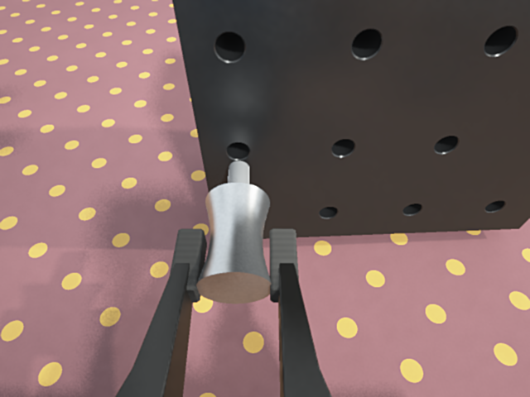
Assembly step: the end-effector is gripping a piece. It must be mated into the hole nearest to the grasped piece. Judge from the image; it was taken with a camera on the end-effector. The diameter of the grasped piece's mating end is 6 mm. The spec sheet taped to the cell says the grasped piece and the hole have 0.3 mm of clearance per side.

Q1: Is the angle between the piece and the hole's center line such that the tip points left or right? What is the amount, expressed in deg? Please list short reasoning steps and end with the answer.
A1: Tip at (239, 167)
30 mm back along its center line: (235, 258)
If it were straight, that would be at (238, 256)
The difference has a component of 3.0 px left
At about 4.18 px/mm, that's 3.0 / 4.18 = 0.7 mm
Its back end leans asin(0.7 / 30) = 1° that way, so its tip points right
So: Right, 1°
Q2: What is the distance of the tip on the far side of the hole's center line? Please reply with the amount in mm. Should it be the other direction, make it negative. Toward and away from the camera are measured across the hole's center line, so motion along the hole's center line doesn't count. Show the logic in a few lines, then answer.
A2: Tip at (239, 167), hole at (238, 151)
Gap along the axis ≈ 1.9 mm
Pushed straight in, it lands at (239, 163)
Its miss has a component of 11.7 px to the far side
Scale that way ≈ 2.52 px/mm
Offset = 11.7 / 2.52 = 4.6 mm
So: 4.6
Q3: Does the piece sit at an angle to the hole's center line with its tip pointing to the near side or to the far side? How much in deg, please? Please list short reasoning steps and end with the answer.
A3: If it were straight, the piece would be seen about 44° from end-on
It's seen about 47° from end-on
Its back end leans 47 - 44 = 3° to the far side, so its tip points to the near side
So: Near side, 3°
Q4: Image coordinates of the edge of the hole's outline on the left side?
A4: (226, 151)
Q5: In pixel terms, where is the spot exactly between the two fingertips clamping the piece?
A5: (237, 236)
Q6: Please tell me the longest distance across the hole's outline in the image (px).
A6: 23 px
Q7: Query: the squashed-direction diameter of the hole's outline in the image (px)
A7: 17 px
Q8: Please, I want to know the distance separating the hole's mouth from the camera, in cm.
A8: 10.0 cm
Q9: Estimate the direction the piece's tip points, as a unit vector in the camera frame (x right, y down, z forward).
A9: [-0.02, -0.79, 0.62]
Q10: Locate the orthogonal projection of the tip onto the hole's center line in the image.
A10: (238, 156)
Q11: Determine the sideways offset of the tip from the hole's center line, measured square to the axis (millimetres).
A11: 4.7 mm
